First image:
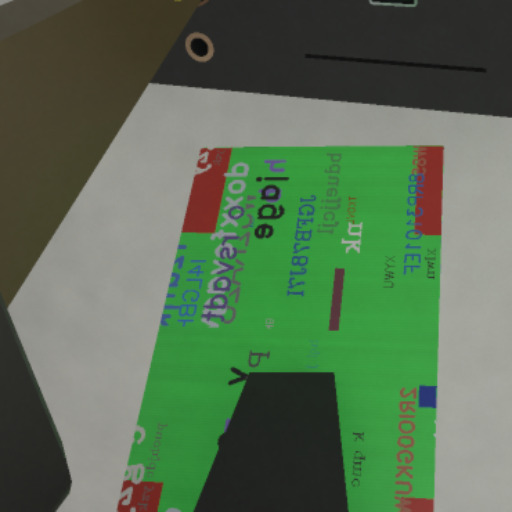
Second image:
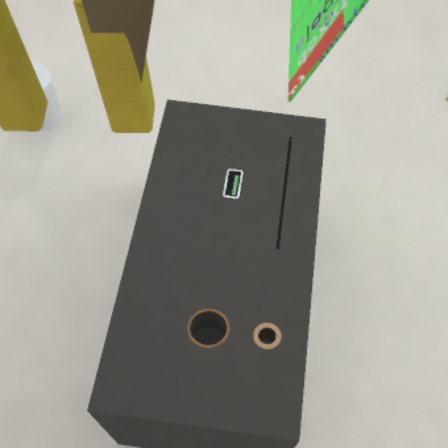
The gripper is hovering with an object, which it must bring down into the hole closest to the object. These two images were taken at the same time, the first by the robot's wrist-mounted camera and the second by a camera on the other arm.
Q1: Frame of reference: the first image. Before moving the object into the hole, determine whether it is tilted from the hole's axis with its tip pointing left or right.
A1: Left
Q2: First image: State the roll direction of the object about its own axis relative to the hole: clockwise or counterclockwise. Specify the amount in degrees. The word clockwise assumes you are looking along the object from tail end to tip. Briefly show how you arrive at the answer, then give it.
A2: Across its tip, its midline runs from [207, 147] to [437, 146]
Matched to the hole, that would run from [207, 146] to [437, 147]
So it's rolled about 1° counterclockwise
So: Counterclockwise, 1°
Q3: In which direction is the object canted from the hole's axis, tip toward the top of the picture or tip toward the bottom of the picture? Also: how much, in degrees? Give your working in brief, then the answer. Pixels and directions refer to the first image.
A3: Tip at [319, 147]
50 mm back along its center line: [290, 369]
If it were straight, that would be at [224, 285]
The difference has a component of 98.4 px toward the bottom of the picture
At about 4.37 px/mm, that's 98.4 / 4.37 = 22.5 mm
Its tail end leans asin(22.5 / 50) = 27° that way, so its tip points toward the top of the picture
So: Up, 27°
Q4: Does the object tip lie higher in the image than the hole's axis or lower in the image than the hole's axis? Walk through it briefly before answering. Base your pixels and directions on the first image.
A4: Tip at [319, 147], hole at [393, 62]
Gap along the axis ≈ 64.7 mm
Pushed straight in, it lands at [390, 44]
Its miss has a component of 18.1 px toward the top of the picture
Scale that way ≈ 3.26 px/mm
Offset = 18.1 / 3.26 = 5.6 mm
So: Higher
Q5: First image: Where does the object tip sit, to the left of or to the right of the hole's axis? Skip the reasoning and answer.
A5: Left
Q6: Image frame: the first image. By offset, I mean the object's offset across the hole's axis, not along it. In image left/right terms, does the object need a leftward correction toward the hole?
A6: No
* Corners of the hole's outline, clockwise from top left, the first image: [308, 54], [482, 68], [482, 72], [308, 58]
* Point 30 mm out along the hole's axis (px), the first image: [365, 105]
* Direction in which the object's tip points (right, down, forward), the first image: [0.08, -0.84, 0.53]
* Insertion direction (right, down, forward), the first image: [0.27, -0.49, 0.83]
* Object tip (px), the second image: [290, 41]
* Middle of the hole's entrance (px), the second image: [284, 190]
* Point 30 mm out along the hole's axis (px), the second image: [294, 133]
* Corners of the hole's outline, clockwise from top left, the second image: [289, 138], [292, 139], [279, 246], [276, 246]
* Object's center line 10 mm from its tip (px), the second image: [312, 10]
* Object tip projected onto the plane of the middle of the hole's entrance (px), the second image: [270, 189]
